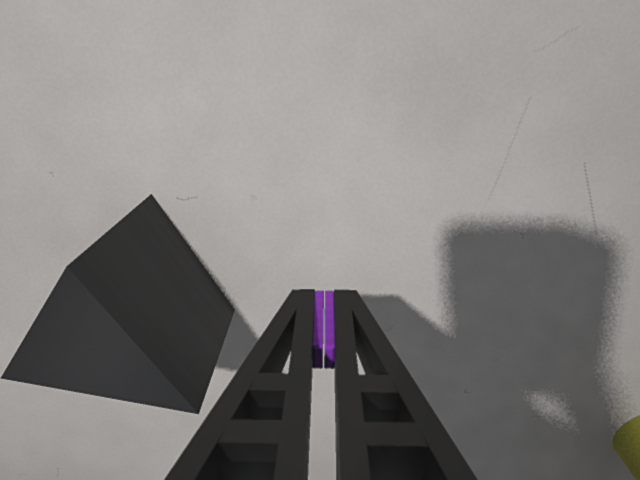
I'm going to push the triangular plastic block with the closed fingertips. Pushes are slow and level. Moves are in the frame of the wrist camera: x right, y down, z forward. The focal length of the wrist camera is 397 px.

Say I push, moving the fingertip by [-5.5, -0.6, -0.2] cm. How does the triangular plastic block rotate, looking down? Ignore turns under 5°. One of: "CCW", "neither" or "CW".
CCW
